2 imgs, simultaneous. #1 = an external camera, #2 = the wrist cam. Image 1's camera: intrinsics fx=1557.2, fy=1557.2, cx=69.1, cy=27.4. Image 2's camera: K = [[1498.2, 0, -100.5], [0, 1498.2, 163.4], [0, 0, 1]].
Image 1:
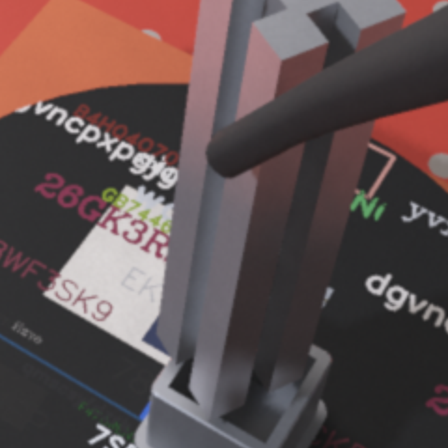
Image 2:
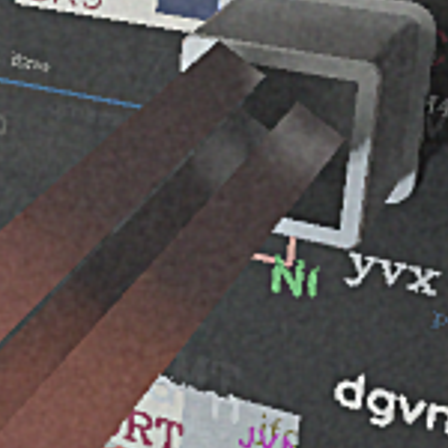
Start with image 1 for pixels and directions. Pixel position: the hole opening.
(242, 372)
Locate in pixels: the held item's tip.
(228, 355)
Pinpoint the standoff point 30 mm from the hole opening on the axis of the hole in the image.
(261, 288)
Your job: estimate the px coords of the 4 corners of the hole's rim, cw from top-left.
(221, 306), (317, 359), (265, 443), (167, 386)
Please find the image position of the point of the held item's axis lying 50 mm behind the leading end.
(260, 203)
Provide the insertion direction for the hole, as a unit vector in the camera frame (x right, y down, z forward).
[-0.03, 0.66, 0.76]
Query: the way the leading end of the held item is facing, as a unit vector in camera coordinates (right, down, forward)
[-0.03, 0.66, 0.76]
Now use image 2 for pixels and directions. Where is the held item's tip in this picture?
(236, 143)
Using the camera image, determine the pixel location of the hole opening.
(269, 142)
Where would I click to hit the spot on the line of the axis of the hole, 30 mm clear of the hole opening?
(189, 232)
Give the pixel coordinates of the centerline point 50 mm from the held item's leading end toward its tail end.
(79, 310)
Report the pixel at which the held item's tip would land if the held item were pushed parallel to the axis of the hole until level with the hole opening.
(244, 136)
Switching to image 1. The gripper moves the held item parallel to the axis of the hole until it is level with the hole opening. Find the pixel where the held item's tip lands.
(227, 363)
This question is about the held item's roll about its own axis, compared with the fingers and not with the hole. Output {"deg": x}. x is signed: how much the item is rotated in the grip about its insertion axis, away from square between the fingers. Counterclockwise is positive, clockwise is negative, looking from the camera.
{"deg": -30}
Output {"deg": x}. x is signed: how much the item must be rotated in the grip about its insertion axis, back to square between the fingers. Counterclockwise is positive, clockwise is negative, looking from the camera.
{"deg": 30}
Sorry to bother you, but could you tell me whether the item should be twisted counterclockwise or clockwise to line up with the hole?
Counterclockwise
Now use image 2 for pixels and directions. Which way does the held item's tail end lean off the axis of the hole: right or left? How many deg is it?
0°
